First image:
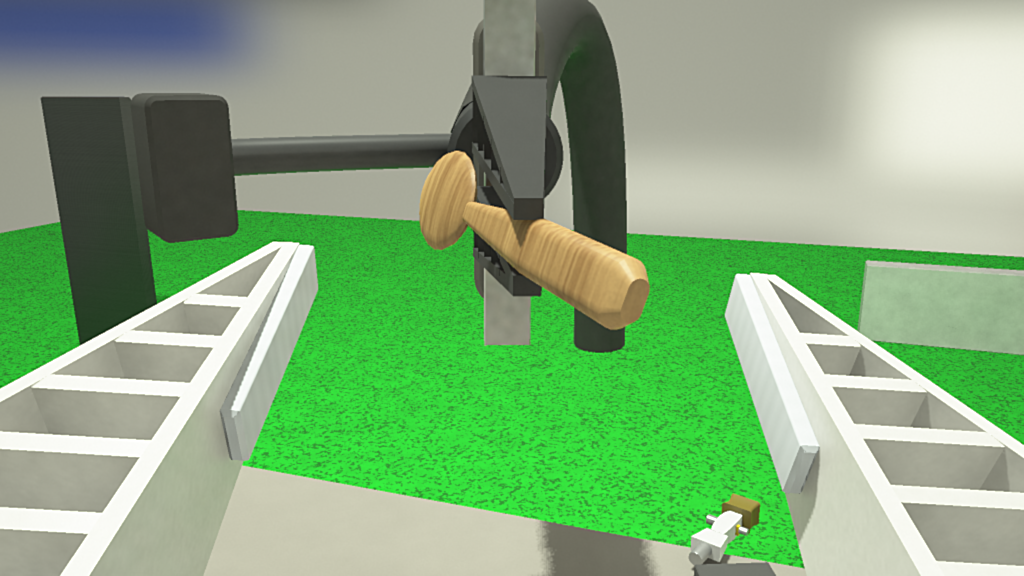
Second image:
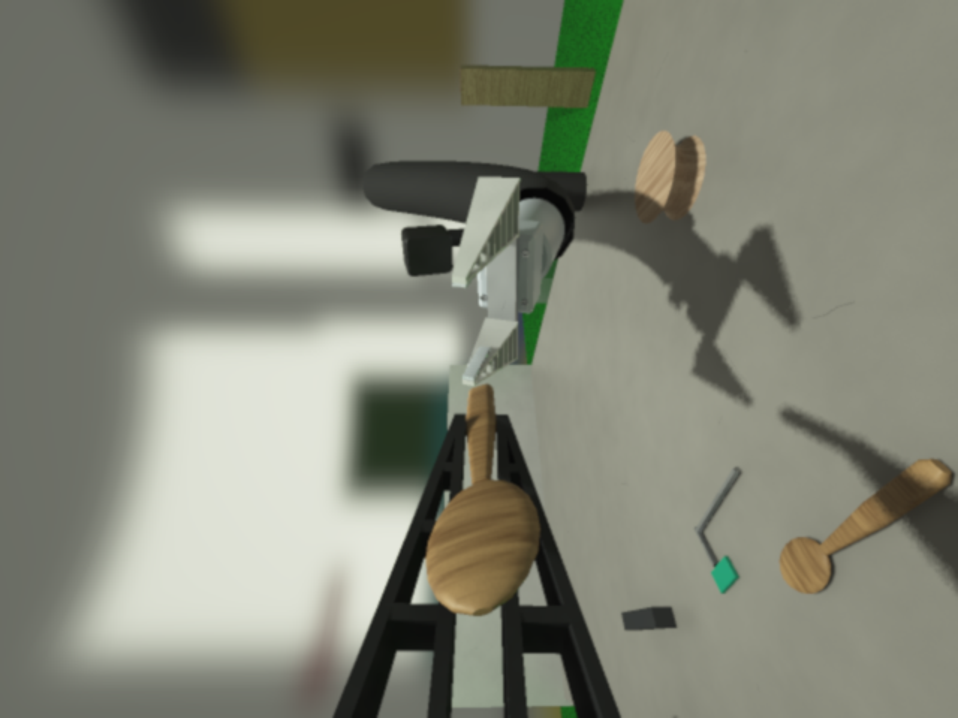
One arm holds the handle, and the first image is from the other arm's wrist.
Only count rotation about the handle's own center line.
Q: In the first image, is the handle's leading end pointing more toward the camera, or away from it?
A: toward

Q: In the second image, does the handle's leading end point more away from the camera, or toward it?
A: away

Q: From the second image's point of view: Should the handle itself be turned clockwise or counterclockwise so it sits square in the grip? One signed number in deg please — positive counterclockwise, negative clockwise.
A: -19
